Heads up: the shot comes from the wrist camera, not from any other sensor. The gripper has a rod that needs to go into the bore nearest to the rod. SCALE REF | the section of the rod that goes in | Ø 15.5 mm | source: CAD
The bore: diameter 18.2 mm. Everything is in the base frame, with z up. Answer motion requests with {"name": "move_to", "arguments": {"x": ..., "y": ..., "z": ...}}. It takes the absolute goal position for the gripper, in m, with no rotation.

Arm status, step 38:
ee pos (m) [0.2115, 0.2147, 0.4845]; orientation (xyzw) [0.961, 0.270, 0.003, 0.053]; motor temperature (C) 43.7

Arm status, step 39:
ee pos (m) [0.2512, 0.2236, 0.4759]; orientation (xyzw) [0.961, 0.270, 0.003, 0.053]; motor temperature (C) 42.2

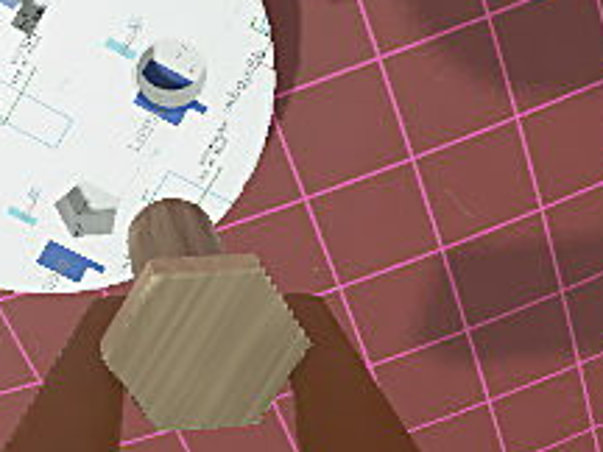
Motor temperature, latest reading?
42.2 C

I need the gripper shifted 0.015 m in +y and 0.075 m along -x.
{"name": "move_to", "arguments": {"x": 0.1762, "y": 0.2386, "z": 0.4759}}

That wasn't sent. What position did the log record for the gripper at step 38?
[0.2115, 0.2147, 0.4845]
